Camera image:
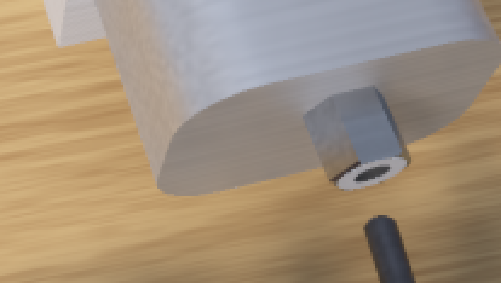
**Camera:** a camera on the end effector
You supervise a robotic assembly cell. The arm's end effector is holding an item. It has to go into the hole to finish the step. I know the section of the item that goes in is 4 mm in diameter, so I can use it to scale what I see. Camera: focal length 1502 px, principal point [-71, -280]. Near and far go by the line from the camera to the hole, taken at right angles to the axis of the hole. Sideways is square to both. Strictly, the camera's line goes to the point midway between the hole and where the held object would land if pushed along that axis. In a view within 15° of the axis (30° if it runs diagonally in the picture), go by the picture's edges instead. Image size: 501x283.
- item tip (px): [378, 221]
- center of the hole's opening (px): [372, 173]
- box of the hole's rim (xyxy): [353, 165, 390, 181]
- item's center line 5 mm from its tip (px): [390, 259]
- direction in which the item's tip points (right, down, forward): [-0.07, -0.67, 0.74]
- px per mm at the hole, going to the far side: 2.4
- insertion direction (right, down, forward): [-0.23, -0.77, 0.60]
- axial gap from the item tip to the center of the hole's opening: 0.5 cm
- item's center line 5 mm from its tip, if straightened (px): [395, 261]
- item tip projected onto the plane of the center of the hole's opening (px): [362, 184]
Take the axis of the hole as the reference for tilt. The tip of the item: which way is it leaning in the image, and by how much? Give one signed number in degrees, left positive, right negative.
-5°
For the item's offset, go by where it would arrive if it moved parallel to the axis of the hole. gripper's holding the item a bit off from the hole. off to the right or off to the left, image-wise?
to the left
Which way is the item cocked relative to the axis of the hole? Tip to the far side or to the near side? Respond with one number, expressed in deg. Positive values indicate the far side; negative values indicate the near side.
13
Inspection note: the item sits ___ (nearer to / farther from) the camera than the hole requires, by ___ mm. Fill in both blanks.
Farther from, 3 mm
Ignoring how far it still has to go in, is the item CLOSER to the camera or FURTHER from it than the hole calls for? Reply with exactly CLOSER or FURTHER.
FURTHER
